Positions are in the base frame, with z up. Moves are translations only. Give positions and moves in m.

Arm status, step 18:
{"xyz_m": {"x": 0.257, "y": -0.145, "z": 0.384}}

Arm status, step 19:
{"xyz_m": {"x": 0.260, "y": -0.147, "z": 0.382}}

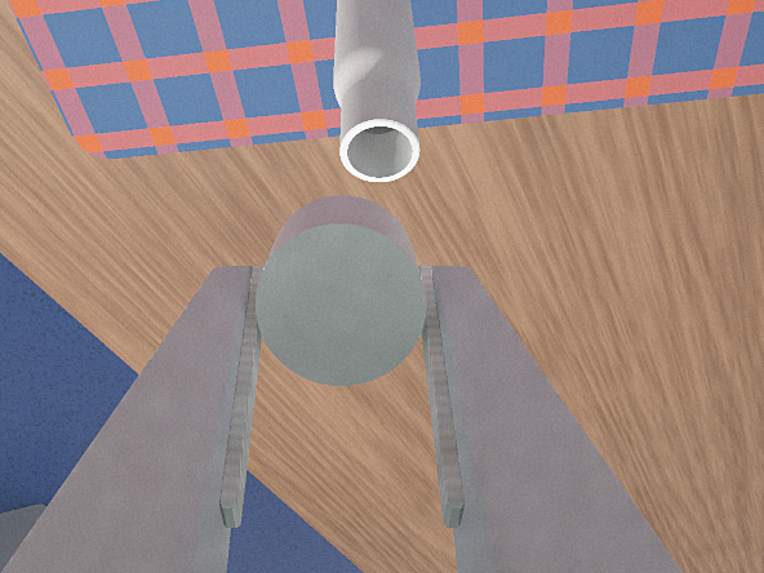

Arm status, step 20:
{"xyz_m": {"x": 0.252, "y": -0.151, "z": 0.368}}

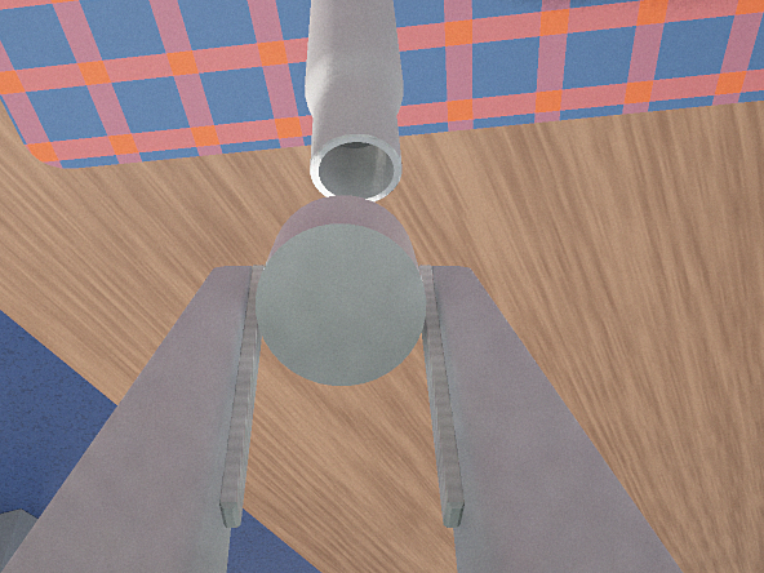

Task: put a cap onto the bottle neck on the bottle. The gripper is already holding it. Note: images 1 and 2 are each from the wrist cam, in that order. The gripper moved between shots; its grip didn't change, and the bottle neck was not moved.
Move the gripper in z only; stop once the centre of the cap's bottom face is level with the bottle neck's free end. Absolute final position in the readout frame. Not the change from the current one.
{"x": 0.252, "y": -0.151, "z": 0.349}
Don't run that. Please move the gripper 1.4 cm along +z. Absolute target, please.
{"x": 0.252, "y": -0.151, "z": 0.382}
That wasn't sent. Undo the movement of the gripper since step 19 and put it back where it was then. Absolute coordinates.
{"x": 0.260, "y": -0.147, "z": 0.382}
